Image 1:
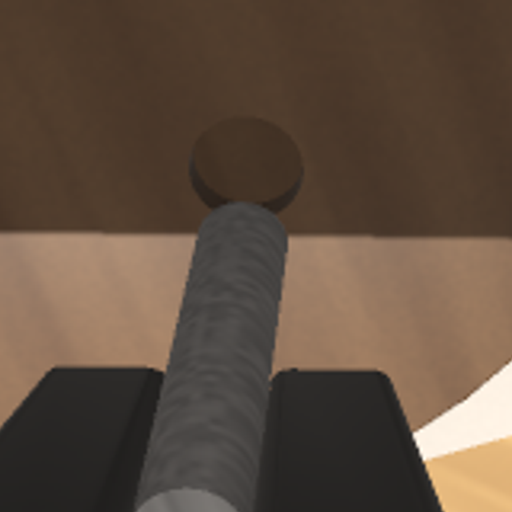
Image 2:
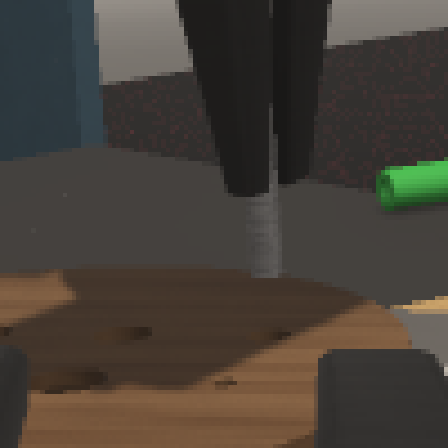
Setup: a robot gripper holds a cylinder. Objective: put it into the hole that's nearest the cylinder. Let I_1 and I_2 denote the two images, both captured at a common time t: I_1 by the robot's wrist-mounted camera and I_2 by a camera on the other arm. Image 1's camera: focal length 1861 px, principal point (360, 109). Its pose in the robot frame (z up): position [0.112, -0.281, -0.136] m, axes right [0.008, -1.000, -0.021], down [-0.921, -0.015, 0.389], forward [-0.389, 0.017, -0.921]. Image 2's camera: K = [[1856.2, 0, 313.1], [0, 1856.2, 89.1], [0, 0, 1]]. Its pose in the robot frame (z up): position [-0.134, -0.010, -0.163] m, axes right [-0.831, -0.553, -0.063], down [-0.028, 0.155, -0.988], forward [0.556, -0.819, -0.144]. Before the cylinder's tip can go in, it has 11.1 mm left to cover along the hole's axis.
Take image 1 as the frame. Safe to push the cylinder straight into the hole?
Yes. It's lined up and straight, so guide it straight in.
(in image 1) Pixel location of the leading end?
(242, 243)
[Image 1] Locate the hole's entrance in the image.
(246, 169)
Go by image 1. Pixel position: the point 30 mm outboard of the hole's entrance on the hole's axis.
(203, 396)
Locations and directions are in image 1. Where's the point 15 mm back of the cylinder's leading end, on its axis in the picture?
(220, 362)
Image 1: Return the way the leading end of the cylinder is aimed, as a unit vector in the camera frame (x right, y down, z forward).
[0.02, -0.39, 0.92]
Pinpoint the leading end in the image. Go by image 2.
(267, 274)
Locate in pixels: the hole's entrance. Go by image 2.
(268, 335)
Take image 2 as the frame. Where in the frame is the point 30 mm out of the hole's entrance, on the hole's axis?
(257, 171)
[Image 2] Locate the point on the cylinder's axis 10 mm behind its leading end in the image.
(263, 219)
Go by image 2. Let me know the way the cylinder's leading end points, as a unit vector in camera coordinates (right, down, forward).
[0.06, 0.99, 0.15]
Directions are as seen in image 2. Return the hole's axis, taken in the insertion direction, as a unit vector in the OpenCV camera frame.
[0.06, 0.99, 0.14]
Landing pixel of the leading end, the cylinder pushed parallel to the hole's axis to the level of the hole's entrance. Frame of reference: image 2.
(271, 334)
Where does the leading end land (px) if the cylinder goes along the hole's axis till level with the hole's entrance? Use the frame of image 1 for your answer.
(254, 171)
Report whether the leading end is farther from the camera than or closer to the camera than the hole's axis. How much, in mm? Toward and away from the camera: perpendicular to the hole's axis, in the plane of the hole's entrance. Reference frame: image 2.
0 mm
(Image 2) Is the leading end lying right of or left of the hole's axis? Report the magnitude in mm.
0 mm
